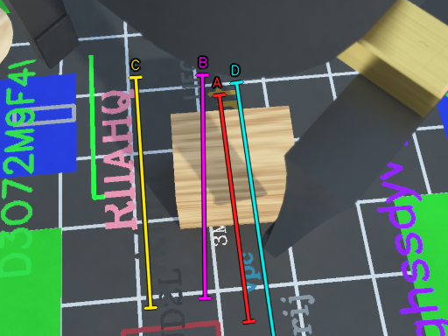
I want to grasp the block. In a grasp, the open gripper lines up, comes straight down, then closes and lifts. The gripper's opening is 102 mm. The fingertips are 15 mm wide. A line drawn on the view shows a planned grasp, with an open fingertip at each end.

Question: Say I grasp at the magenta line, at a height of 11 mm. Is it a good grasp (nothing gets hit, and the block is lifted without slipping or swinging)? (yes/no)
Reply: yes
